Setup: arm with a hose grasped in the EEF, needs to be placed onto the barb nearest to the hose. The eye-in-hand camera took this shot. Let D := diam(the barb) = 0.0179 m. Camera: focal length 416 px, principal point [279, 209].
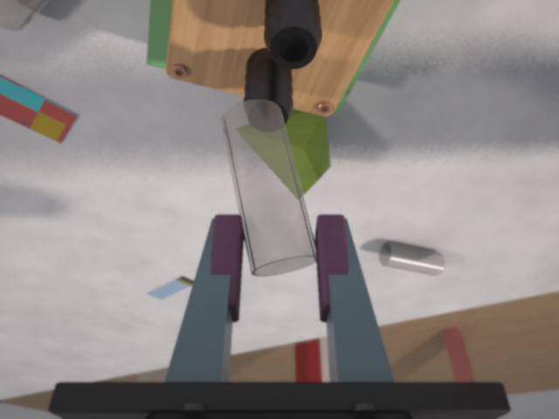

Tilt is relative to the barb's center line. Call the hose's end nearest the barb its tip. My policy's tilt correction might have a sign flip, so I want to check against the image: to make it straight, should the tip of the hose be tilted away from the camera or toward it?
The tip should be tilted away from the camera.

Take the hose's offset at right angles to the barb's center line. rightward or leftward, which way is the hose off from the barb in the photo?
leftward

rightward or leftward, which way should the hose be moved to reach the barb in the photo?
rightward

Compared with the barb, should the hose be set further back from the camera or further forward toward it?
Further back

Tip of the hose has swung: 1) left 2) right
1

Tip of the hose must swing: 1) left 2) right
2

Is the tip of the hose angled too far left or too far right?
Too far left
